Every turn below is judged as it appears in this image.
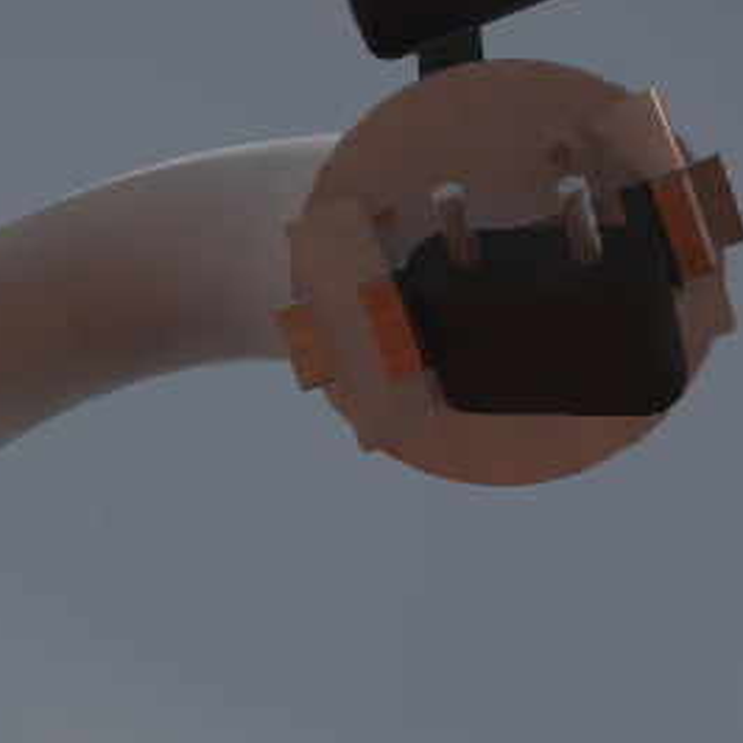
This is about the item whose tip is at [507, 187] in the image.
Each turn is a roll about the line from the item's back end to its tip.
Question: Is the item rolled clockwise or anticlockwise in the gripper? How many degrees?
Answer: 27° clockwise

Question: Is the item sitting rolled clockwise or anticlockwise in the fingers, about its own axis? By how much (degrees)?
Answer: 27° clockwise
